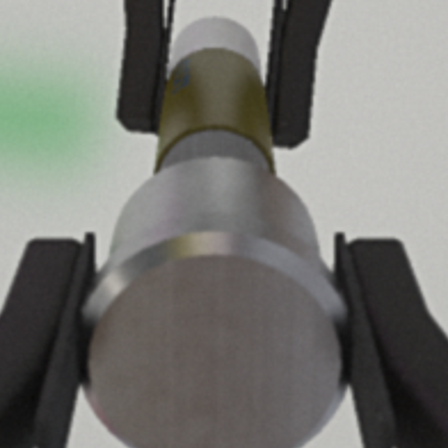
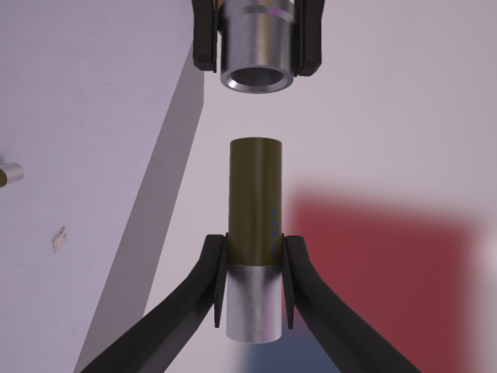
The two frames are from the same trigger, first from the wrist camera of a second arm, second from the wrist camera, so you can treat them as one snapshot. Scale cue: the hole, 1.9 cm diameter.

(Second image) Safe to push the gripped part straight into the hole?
Yes. It's lined up and straight, so push it straight in.
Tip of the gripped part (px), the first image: (214, 183)
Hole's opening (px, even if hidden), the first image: (214, 253)
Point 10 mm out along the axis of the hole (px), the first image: (214, 219)
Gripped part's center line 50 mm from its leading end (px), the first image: (214, 81)
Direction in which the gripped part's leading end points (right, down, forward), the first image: [0.00, 0.32, -0.95]
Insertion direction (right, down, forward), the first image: [0.00, 0.32, -0.95]
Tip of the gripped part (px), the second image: (256, 142)
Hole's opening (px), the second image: (256, 80)
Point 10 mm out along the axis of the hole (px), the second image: (256, 108)
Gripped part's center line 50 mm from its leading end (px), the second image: (254, 288)
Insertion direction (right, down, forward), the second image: [0.01, -0.99, 0.10]
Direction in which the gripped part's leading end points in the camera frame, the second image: [0.01, -0.99, 0.10]
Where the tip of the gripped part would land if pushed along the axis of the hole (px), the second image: (256, 80)
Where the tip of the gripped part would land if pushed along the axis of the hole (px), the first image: (214, 253)
